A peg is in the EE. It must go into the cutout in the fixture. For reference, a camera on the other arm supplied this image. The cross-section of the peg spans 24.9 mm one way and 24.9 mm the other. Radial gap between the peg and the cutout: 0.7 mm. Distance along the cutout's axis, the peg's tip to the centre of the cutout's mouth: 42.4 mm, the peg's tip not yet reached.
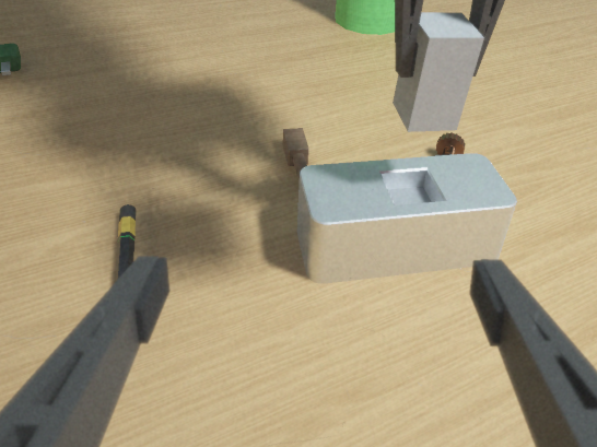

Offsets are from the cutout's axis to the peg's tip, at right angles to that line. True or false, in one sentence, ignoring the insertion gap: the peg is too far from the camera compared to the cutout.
True, it is too far from the camera.
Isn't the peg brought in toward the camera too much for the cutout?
No
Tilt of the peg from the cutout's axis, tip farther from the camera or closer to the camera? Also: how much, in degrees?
Farther, 1.8°
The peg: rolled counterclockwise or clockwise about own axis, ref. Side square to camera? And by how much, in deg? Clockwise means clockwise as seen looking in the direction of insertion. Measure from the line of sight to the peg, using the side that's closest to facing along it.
Counterclockwise, 26.9°
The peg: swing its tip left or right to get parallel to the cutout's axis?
Right
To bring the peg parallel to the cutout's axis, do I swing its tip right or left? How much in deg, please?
Right, 2.9°
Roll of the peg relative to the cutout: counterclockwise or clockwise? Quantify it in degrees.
0.0°
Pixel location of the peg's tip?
(423, 116)
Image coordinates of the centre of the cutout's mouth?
(411, 185)
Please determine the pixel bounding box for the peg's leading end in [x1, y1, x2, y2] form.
[392, 101, 456, 132]
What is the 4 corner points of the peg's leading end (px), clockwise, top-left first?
(392, 102), (438, 101), (456, 130), (407, 132)
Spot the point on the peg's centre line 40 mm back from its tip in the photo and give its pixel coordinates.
(442, 43)
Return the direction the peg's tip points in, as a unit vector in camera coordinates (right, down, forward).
[-0.10, 0.80, 0.59]
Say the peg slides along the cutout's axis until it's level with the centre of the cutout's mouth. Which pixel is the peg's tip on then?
(411, 183)
